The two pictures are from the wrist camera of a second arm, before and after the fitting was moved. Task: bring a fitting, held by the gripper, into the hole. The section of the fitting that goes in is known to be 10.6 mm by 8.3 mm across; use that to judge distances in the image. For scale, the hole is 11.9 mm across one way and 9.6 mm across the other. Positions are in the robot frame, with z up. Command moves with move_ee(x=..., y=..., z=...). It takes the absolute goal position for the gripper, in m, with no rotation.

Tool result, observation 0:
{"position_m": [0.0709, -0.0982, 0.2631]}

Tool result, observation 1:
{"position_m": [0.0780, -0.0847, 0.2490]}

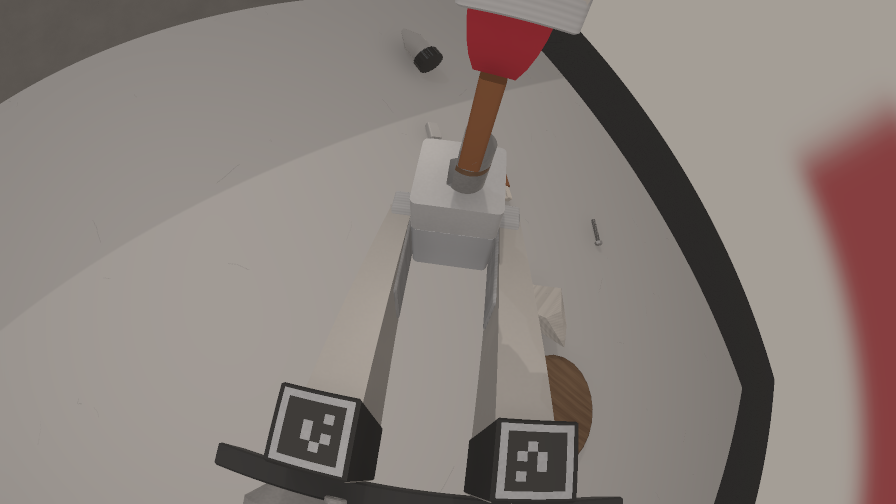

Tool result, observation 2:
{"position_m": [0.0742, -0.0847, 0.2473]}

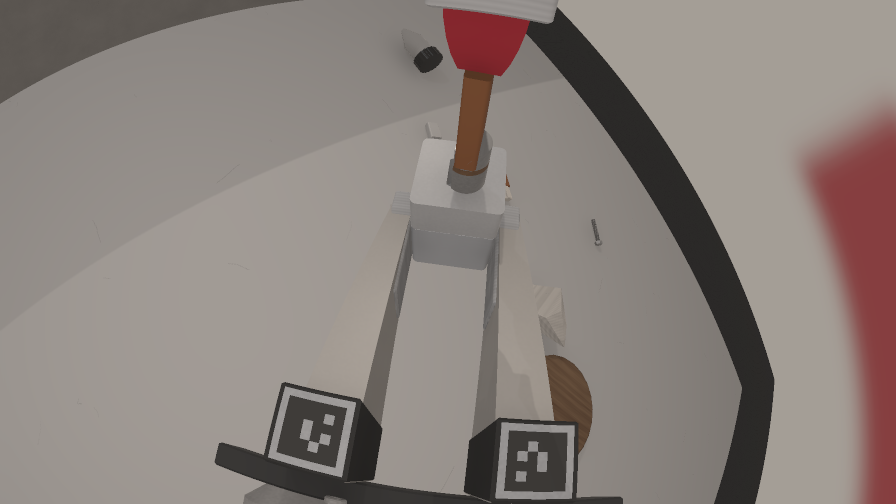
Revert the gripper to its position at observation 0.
move_ee(x=0.0709, y=-0.0982, z=0.2631)
